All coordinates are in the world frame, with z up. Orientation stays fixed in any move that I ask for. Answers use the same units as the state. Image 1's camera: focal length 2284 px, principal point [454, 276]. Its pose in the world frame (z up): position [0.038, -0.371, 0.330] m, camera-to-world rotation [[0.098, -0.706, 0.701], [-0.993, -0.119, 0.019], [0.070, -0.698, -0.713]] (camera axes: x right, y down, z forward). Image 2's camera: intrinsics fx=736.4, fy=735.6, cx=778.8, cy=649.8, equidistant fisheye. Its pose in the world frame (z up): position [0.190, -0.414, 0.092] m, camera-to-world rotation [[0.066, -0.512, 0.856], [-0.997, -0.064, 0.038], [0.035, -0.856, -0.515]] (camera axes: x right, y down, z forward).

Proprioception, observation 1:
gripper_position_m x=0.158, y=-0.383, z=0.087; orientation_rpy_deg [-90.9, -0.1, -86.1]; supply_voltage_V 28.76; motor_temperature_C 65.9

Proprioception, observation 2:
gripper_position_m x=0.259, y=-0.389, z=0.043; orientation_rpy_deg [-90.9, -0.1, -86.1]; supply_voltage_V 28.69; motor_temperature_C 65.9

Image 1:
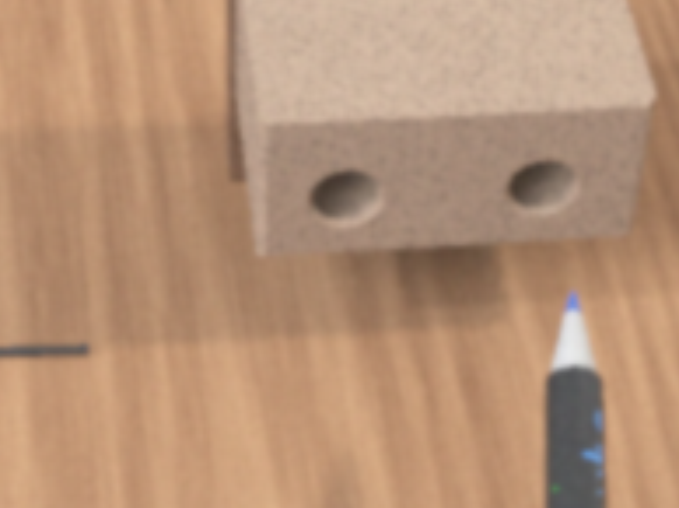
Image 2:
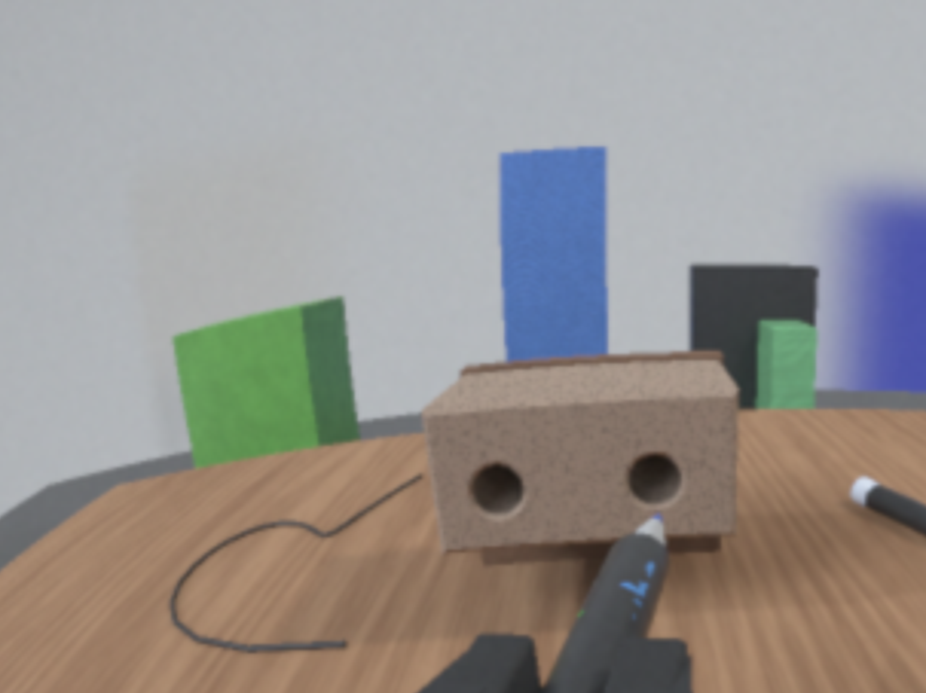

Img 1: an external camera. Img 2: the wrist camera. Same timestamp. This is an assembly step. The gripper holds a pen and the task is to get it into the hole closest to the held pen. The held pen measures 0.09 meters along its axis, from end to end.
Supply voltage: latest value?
28.69 V
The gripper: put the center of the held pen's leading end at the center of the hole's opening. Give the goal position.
x=0.288, y=-0.382, z=0.041
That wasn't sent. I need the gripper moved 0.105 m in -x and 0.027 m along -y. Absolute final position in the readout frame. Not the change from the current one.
x=0.154, y=-0.416, z=0.043
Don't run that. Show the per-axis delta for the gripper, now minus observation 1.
x=0.101, y=-0.006, z=-0.044
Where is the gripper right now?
x=0.259, y=-0.389, z=0.043
